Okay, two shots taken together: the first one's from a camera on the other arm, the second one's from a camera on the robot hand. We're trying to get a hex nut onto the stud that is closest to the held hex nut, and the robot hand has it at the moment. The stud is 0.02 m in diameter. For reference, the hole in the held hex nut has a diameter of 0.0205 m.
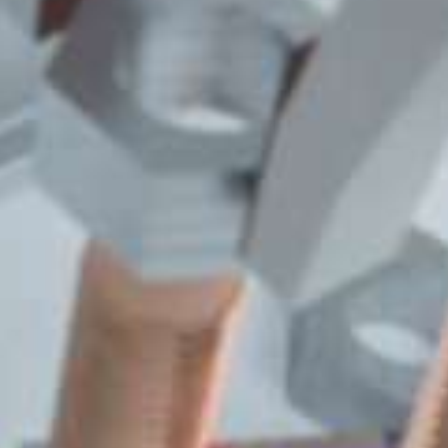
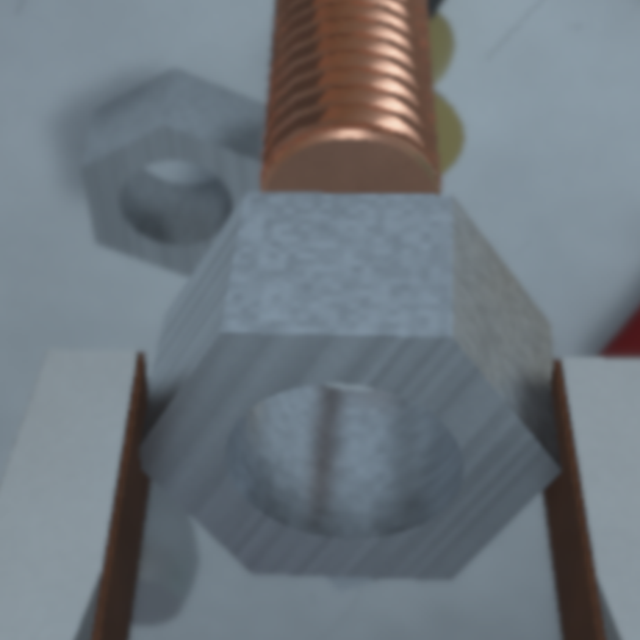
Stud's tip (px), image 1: (163, 263)
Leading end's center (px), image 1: (192, 170)
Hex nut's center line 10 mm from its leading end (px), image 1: (201, 109)
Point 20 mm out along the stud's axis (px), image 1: (187, 153)
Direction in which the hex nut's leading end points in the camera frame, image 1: [0.05, 0.71, 0.71]
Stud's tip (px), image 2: (350, 203)
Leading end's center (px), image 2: (355, 317)
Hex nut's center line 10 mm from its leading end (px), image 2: (349, 400)
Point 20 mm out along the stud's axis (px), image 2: (350, 348)
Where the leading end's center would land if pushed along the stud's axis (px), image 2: (355, 197)
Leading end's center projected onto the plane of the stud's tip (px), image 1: (171, 263)
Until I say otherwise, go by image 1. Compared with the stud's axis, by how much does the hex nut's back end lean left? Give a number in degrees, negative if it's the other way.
2.6
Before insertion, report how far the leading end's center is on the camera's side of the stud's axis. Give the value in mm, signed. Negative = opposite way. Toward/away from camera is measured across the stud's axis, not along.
-0.3
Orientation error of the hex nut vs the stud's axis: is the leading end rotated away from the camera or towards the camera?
Towards
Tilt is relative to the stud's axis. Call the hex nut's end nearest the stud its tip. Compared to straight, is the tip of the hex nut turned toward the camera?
Yes
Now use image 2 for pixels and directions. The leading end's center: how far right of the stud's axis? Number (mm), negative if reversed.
0.5
